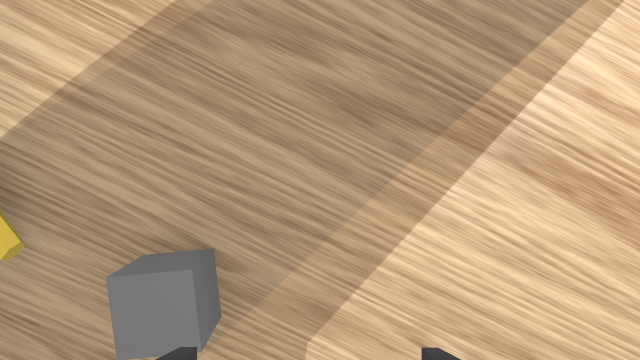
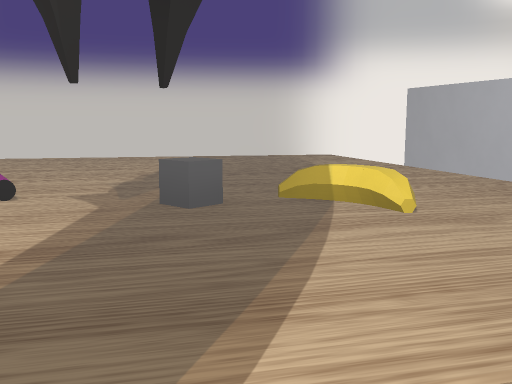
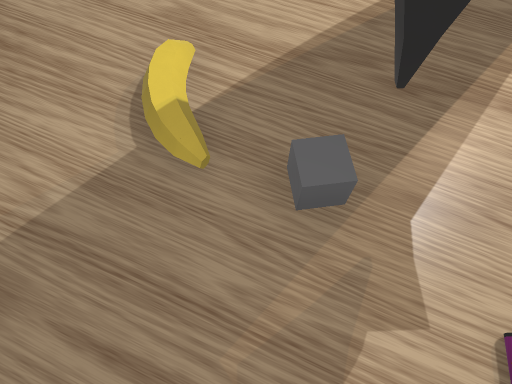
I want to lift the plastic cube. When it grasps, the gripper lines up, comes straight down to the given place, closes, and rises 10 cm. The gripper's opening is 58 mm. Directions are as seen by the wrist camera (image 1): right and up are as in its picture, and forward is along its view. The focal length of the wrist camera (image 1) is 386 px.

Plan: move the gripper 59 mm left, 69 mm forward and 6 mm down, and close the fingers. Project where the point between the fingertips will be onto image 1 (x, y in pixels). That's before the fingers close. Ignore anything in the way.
(179, 297)

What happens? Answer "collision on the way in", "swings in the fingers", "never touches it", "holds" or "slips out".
holds

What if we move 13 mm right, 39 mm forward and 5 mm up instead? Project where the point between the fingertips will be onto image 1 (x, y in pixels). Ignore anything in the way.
(347, 291)

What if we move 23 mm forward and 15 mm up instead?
(312, 273)

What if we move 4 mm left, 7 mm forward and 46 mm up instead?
(296, 177)

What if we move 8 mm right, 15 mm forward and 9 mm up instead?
(336, 301)

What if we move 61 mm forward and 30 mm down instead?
(313, 359)
